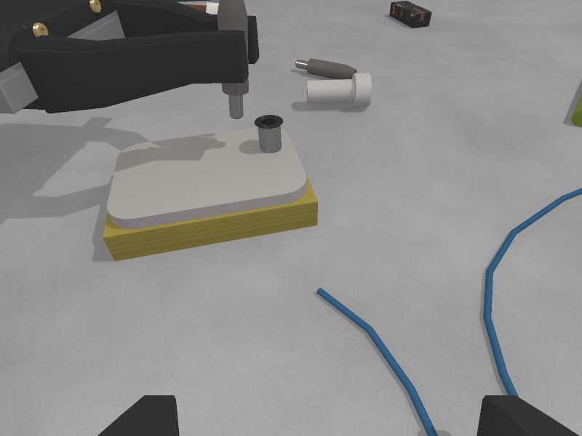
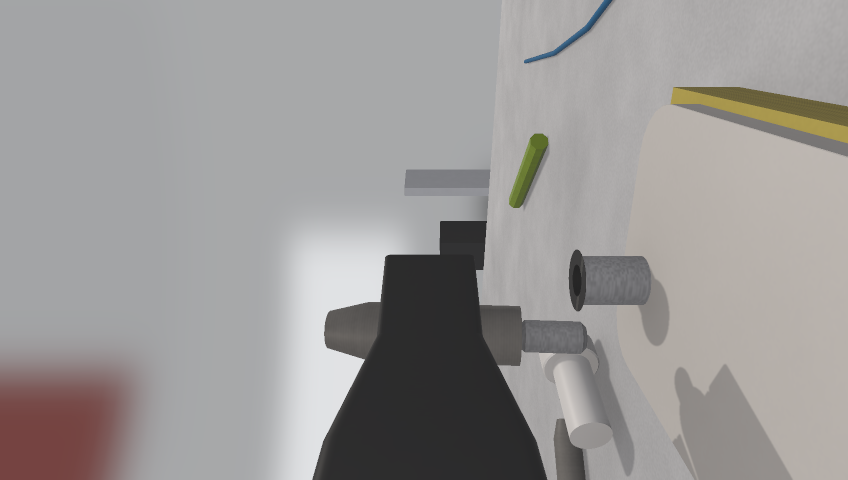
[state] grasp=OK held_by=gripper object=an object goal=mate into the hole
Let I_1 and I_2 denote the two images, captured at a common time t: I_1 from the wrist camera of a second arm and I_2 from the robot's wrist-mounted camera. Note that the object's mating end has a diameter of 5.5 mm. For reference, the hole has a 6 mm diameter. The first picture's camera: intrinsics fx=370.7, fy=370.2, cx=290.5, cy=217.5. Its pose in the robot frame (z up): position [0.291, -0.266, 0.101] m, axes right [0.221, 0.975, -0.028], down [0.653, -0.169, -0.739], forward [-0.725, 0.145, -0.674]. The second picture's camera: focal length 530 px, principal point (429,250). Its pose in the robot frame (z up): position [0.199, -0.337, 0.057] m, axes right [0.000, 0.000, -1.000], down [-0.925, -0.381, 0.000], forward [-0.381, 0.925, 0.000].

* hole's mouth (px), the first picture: (268,121)
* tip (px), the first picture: (236,117)
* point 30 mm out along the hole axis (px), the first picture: (262,43)
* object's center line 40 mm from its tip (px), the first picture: (232,5)
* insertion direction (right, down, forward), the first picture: [0.03, 0.74, 0.67]
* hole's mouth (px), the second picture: (577,280)
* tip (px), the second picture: (585,337)
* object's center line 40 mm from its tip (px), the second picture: (353,330)
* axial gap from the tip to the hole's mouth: 1.3 mm
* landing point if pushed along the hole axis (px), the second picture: (592,337)
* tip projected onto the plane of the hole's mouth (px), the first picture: (237,120)
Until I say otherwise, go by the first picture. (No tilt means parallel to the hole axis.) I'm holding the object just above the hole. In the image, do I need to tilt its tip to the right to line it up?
Yes
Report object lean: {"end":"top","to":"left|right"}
{"end":"top","to":"right"}
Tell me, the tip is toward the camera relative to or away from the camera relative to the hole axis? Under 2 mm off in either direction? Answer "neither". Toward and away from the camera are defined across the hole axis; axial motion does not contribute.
away
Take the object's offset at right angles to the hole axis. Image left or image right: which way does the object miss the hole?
Image left
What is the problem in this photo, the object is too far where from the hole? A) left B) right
A
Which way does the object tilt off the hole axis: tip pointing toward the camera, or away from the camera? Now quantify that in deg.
toward, 1°
